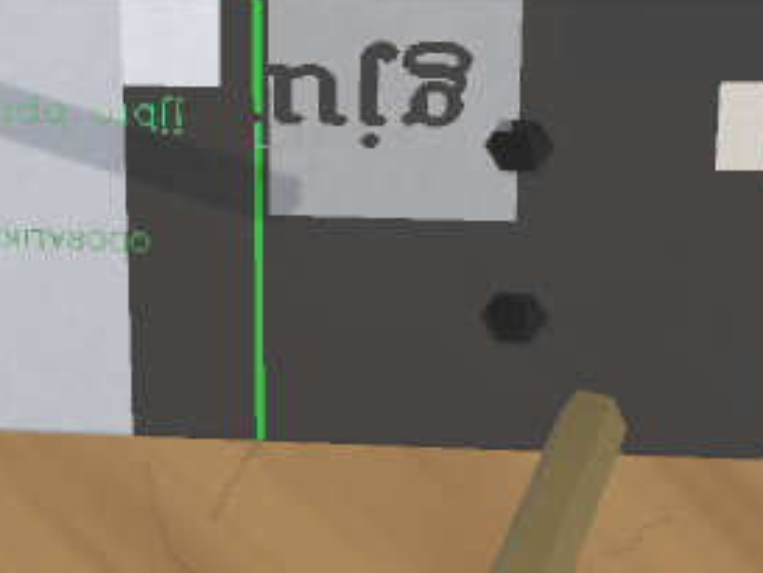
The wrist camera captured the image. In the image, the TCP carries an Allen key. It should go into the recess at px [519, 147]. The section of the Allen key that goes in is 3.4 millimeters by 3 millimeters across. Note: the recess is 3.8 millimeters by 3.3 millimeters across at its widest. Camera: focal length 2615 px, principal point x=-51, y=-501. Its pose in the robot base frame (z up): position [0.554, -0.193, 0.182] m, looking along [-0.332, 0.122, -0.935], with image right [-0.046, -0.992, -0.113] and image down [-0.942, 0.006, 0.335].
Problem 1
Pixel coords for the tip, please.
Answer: x=594, y=418

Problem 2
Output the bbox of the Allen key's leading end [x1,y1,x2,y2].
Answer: [562, 388, 626, 448]

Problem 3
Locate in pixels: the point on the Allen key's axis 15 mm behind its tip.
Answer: x=534, y=563

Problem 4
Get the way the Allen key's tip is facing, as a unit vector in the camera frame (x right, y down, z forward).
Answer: [0.40, -0.12, 0.91]

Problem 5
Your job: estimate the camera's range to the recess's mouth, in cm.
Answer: 15.0 cm

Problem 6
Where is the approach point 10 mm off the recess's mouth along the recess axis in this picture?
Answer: x=536, y=258

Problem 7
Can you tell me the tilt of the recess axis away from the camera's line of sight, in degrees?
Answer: 34°

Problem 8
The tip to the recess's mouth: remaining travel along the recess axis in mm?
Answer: 12.3 mm

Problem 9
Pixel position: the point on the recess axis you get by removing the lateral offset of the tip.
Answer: x=541, y=286

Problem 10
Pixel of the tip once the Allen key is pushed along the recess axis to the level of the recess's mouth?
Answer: x=568, y=271

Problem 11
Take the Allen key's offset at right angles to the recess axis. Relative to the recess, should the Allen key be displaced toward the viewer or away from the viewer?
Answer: Toward the viewer

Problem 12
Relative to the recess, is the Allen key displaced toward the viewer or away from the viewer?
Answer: Away from the viewer

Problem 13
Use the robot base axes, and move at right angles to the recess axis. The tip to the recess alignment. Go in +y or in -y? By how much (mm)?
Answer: +y, 2.9 mm

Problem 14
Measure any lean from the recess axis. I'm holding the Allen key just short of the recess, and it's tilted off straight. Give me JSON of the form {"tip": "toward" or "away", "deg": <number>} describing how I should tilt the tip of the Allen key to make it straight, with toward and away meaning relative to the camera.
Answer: {"tip": "toward", "deg": 15}

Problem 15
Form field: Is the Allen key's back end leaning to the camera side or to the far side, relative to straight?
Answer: The back end leans 15° to the camera side.

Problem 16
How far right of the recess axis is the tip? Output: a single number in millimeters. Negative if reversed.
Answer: 1.5

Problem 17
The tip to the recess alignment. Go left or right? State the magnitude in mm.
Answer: Left, 1.5 mm

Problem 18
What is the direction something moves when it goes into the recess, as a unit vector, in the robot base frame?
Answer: [0.00, 0.00, -1.00]

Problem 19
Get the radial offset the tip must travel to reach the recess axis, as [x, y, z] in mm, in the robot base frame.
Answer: [7.9, 2.9, 0.0]

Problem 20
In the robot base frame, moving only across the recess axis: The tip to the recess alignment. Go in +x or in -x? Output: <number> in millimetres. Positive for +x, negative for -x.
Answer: 7.9
